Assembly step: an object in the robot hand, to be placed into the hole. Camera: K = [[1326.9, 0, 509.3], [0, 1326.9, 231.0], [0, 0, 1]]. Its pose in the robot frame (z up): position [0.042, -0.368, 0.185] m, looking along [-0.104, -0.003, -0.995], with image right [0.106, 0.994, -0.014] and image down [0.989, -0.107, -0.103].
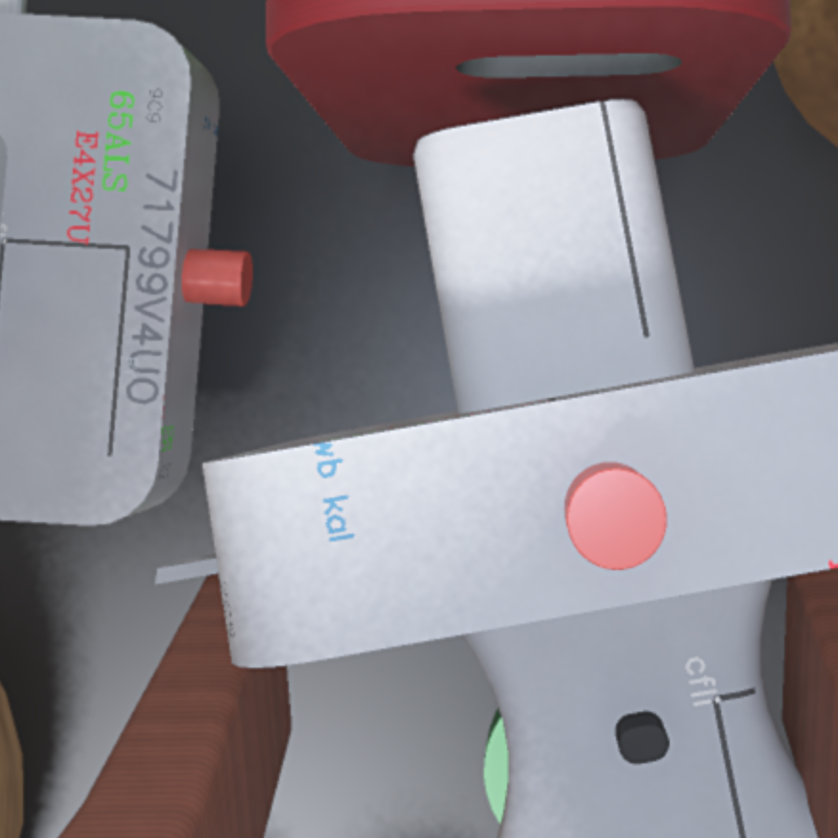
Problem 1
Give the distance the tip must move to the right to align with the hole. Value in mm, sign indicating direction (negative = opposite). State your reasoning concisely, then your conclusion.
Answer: Tip at (527, 123), hole at (568, 65)
Gap along the axis ≈ 6.3 mm
Pushed straight in, it lands at (525, 54)
Its miss has a component of 42.3 px to the left
Scale that way ≈ 10.89 px/mm
Offset = 42.3 / 10.89 = 3.9 mm
=> 3.9
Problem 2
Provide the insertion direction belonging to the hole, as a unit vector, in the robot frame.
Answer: [-1.00, 0.09, 0.00]
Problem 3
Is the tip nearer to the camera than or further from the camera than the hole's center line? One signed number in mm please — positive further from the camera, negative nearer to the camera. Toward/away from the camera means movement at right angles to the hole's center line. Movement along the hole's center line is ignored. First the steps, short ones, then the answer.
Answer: Tip at (527, 123), hole at (568, 65)
Gap along the axis ≈ 6.3 mm
Pushed straight in, it lands at (525, 54)
Its miss has a component of 12.7 px nearer to the camera
Scale that way ≈ 2.51 px/mm
Offset = 12.7 / 2.51 = 5.1 mm
=> -5.1
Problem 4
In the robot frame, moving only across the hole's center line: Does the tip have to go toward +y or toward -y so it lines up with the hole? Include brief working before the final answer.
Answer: Move to the right ≈ 3.9 mm, along [0.09, 1.00, 0.02]
Move further from the camera ≈ 5.1 mm, along [0.00, 0.02, -1.00]
y: 3.9 × 1.0 + 5.1 × 0.02 = 4.0 mm
=> +y
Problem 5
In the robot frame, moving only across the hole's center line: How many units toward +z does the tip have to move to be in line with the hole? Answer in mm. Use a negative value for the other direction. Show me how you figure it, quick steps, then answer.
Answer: Move to the right ≈ 3.9 mm, along [0.09, 1.00, 0.02]
Move further from the camera ≈ 5.1 mm, along [0.00, 0.02, -1.00]
z: 3.9 × 0.02 + 5.1 × -1.0 = -5.0 mm
=> -5.0
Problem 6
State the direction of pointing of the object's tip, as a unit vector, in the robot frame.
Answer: [-1.00, -0.07, -0.01]
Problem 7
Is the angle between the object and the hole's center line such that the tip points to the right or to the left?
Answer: Left
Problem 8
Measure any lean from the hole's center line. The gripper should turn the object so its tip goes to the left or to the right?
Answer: So the tip goes to the right.
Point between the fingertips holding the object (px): (534, 648)
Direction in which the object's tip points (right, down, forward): [-0.17, -0.98, 0.11]
